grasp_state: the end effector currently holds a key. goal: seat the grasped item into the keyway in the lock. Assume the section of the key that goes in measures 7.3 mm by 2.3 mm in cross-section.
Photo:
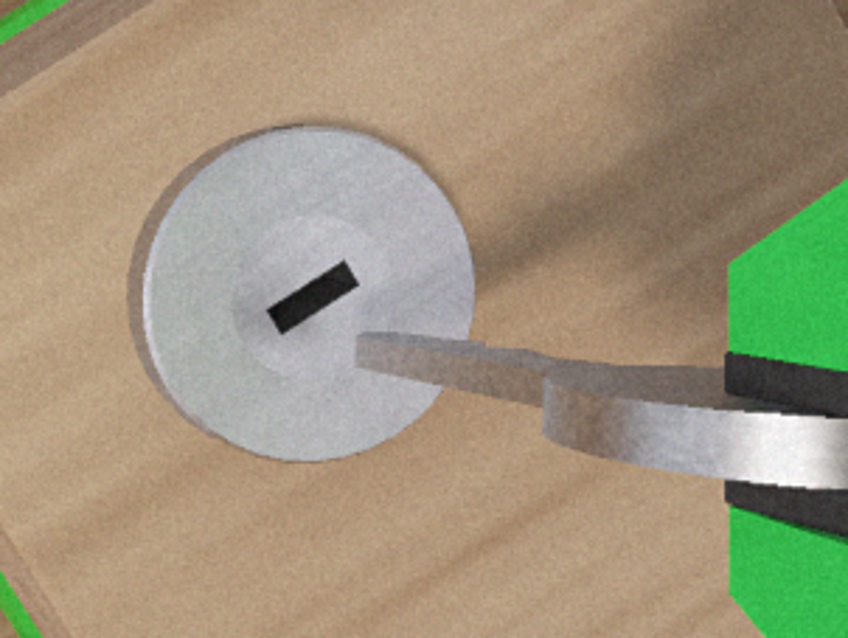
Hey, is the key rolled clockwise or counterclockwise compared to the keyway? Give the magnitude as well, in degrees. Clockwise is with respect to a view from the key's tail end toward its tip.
clockwise, 32.5 degrees
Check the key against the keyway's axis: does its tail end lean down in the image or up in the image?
up
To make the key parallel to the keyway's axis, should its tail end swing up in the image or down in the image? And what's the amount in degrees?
down, 4.1 degrees
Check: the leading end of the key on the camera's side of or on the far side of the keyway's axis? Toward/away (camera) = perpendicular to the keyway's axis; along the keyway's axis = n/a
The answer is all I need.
far side
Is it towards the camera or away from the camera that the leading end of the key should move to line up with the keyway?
towards
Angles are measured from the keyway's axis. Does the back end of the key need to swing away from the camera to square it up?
No
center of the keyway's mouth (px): [312, 297]
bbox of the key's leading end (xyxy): [363, 331, 390, 361]
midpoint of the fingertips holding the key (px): [816, 426]
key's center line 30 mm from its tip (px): [705, 408]
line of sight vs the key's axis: 33.7 degrees
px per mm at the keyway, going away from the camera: 12.1
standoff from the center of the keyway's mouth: 6.0 mm
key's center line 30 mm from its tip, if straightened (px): [669, 438]
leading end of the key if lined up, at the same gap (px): [352, 308]
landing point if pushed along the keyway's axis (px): [336, 333]
